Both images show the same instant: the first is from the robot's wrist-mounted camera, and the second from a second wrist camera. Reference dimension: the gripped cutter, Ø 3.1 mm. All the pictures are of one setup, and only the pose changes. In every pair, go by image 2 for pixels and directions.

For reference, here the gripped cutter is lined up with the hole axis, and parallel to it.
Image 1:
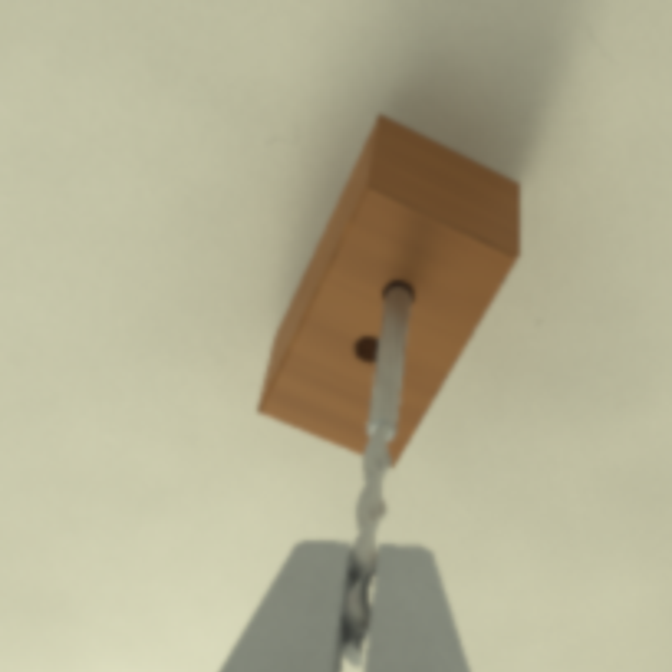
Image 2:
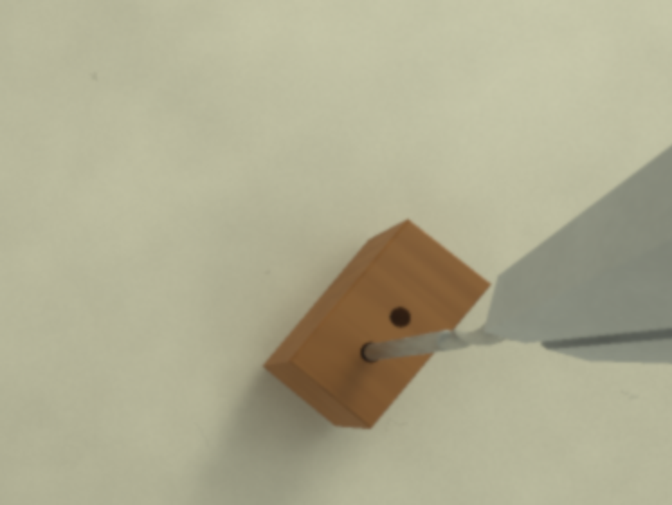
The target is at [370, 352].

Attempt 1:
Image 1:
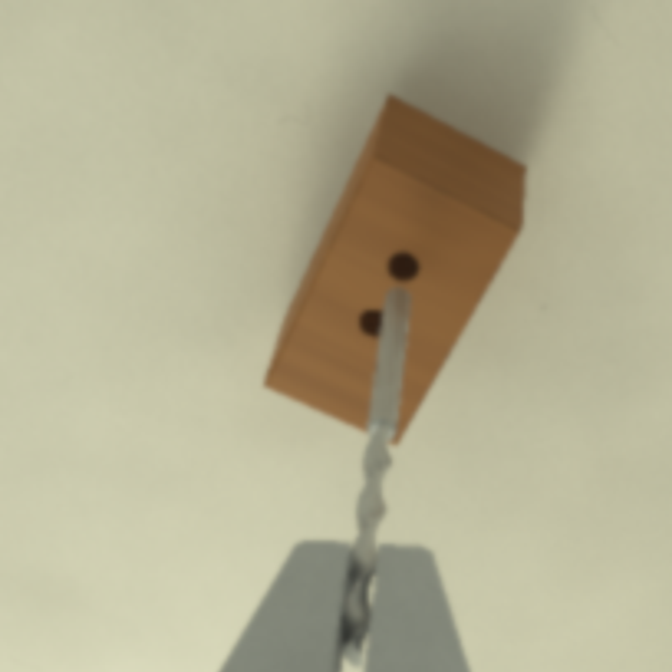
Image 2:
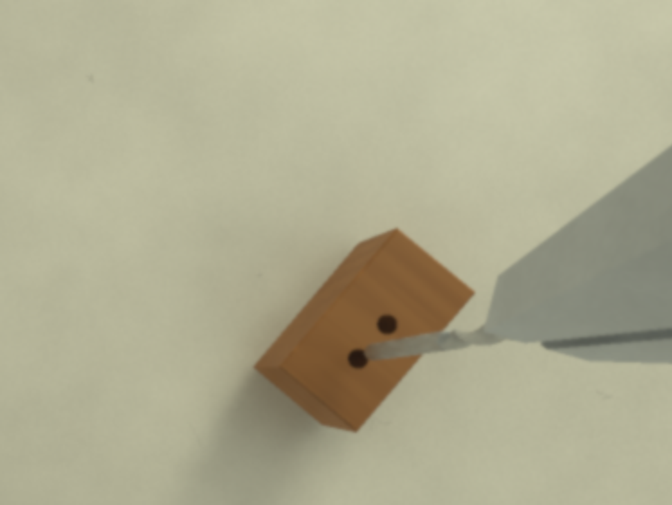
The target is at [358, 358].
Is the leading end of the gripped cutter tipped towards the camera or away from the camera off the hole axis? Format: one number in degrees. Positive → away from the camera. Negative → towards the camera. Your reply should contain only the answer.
+1

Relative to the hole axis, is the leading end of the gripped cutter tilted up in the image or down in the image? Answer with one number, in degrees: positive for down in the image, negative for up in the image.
+3

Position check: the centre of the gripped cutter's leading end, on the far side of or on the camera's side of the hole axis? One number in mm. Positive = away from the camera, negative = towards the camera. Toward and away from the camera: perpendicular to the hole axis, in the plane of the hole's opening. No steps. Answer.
+0.4

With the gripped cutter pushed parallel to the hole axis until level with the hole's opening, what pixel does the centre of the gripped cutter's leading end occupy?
[360, 352]

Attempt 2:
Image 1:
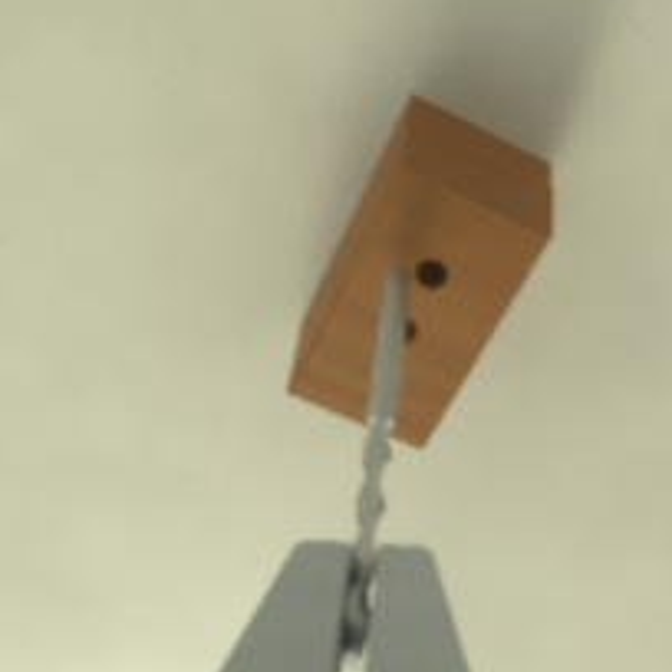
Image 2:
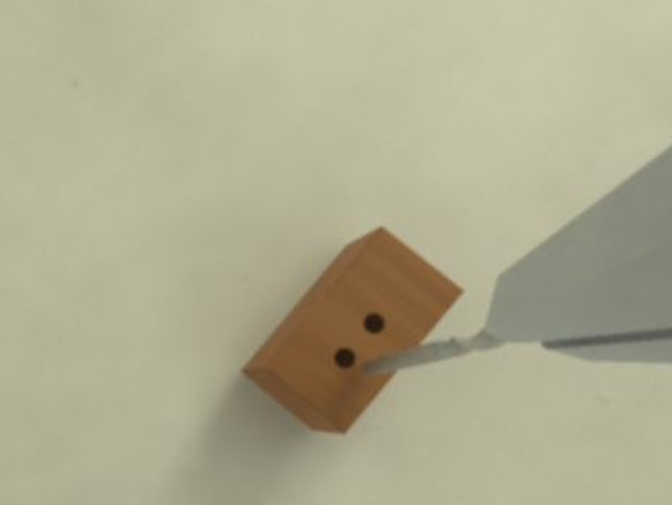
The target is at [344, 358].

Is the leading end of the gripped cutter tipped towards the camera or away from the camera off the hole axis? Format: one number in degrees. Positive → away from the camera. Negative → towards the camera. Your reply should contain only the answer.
-2

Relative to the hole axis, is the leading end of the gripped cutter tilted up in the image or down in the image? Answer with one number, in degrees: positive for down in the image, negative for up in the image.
+3

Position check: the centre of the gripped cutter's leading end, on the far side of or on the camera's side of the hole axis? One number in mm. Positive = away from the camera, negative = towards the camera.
+3.1

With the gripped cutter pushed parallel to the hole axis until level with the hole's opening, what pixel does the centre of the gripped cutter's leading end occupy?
[363, 368]
